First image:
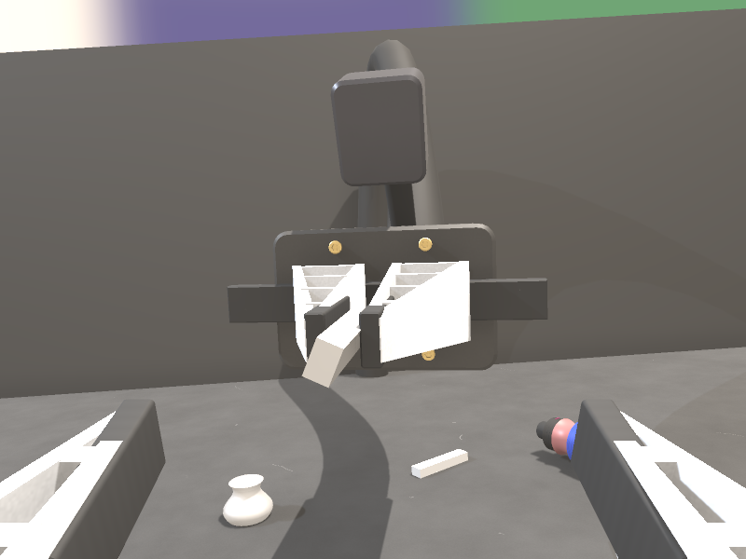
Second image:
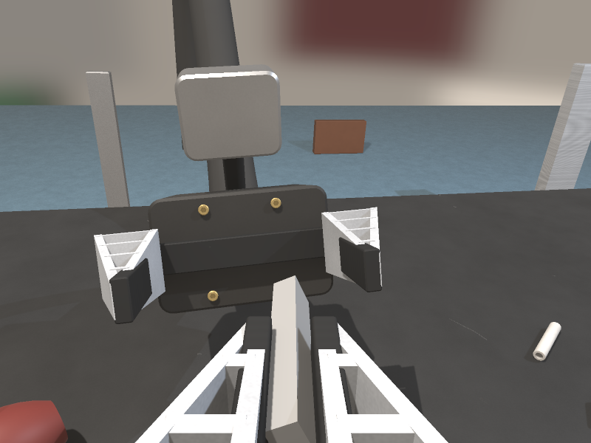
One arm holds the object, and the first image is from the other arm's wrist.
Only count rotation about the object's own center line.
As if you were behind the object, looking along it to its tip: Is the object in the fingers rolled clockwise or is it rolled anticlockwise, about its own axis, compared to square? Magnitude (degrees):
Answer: anticlockwise, 23.6 degrees
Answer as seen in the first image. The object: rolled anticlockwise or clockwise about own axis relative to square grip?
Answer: clockwise
